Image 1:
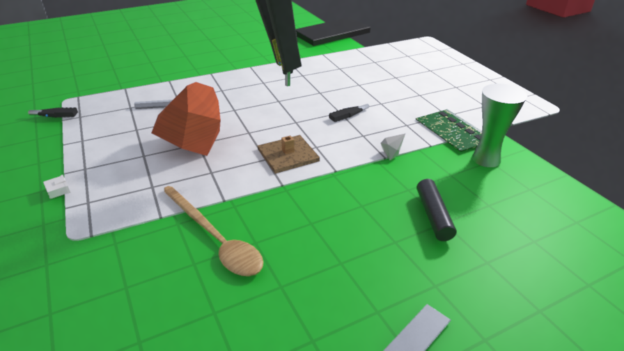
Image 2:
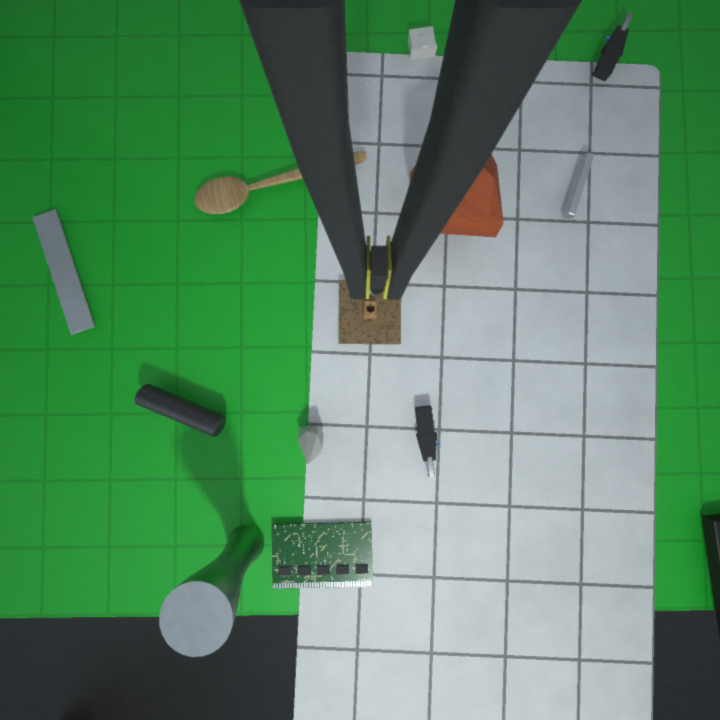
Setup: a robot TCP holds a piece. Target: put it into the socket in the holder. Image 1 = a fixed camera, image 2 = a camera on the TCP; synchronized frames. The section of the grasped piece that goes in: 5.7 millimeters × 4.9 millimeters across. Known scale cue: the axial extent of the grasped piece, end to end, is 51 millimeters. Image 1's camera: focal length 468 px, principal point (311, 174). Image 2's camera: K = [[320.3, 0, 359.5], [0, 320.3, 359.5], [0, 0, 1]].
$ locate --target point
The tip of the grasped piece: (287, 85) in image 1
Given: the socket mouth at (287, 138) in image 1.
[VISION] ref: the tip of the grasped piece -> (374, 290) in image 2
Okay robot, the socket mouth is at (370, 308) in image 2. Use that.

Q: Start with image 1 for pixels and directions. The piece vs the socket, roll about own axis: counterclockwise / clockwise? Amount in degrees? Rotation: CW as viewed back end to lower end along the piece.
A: Can't tell exactly from this view: probably between 6° clockwise and 24° counterclockwise. I'd look again from closer, or from another side.

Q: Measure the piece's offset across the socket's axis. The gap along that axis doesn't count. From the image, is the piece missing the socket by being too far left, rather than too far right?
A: No
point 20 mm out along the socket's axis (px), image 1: (287, 120)
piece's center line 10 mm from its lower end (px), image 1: (287, 74)
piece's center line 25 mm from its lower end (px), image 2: (376, 278)
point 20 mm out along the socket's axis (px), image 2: (371, 301)
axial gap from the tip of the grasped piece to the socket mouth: 56 mm
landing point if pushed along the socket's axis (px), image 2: (370, 310)
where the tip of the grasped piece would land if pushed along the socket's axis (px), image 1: (289, 138)

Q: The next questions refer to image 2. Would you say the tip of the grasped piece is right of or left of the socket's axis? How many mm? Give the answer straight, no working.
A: 0 mm

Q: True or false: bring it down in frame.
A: False

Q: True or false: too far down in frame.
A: True

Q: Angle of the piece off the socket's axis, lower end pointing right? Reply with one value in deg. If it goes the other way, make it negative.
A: 0
